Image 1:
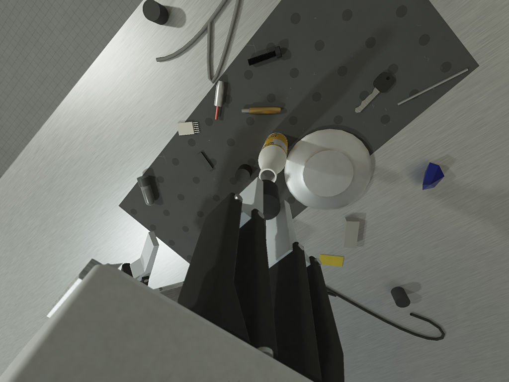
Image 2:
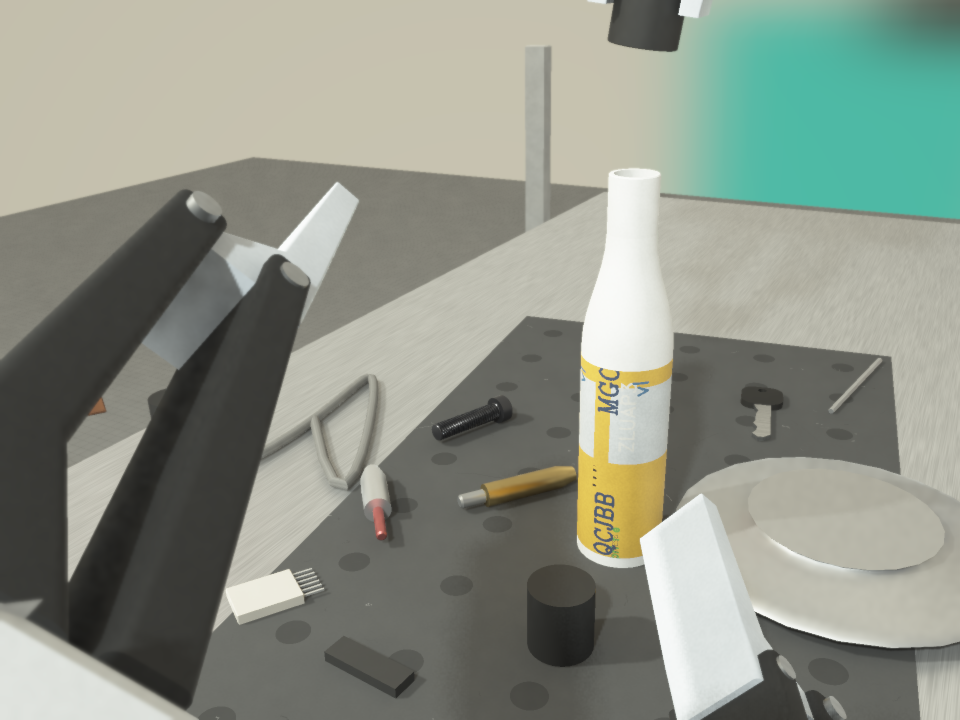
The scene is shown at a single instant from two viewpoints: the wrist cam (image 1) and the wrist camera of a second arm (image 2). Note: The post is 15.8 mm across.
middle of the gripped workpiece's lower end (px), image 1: (265, 191)
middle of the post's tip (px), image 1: (267, 176)
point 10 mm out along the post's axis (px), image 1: (266, 180)
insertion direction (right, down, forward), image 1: [0.13, -0.38, 0.92]
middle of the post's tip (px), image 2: (634, 173)
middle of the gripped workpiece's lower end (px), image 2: (642, 45)
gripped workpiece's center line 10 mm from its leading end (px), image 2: (649, 9)
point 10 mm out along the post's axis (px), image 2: (636, 140)
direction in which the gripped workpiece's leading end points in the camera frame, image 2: [-0.12, 0.89, 0.44]
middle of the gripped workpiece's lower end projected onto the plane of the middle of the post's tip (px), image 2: (636, 172)
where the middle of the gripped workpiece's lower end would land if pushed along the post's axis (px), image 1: (269, 175)
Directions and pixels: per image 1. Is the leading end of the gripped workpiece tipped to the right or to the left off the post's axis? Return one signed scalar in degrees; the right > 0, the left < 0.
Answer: -7.3
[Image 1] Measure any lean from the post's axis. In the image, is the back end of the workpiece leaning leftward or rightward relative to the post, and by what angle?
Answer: Rightward, 7.3°
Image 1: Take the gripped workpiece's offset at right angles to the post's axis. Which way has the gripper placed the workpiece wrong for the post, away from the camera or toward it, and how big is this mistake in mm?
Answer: Toward the camera, 1 mm.
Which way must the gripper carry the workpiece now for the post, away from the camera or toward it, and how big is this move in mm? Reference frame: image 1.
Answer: Away from the camera, 1 mm.
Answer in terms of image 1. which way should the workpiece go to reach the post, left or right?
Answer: left
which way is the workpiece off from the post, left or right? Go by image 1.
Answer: right
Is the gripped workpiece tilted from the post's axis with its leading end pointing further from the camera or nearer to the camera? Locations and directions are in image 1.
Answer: nearer
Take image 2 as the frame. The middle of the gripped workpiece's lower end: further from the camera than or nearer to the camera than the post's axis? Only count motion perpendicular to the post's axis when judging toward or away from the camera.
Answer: further
